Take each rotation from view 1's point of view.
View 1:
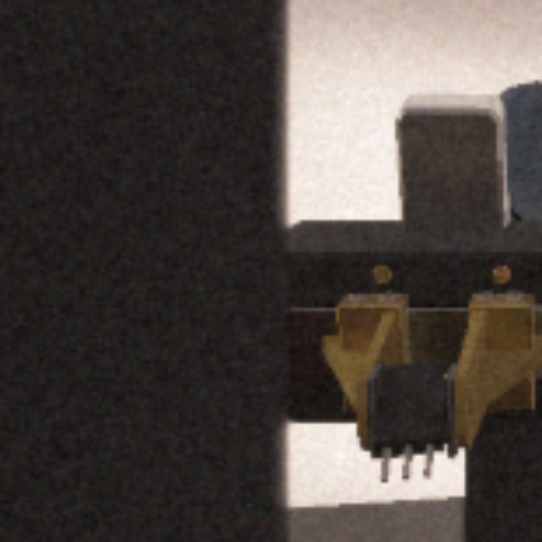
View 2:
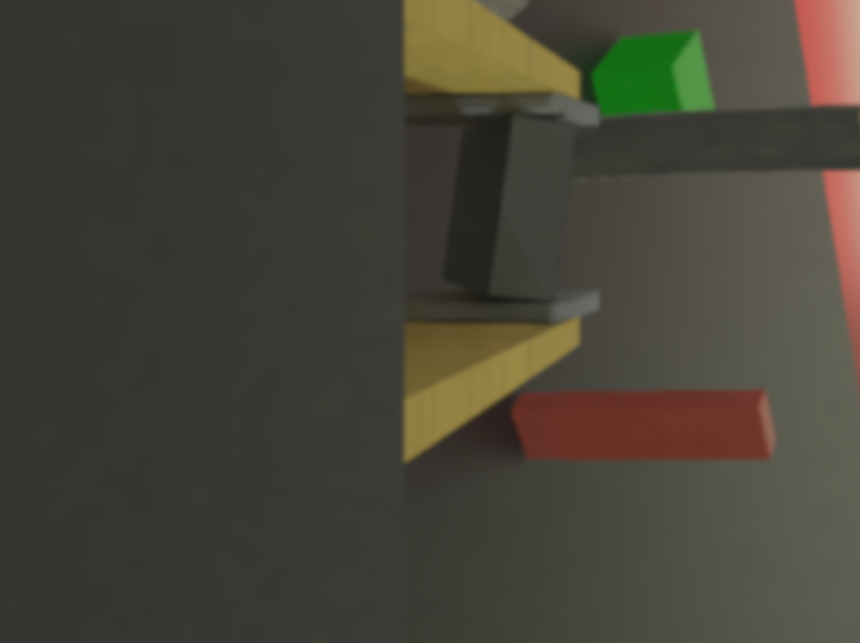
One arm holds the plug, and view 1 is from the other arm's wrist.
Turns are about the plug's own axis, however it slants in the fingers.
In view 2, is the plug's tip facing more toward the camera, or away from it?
Away
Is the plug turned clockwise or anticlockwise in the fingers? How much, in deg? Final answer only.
Anticlockwise, 7.9 degrees
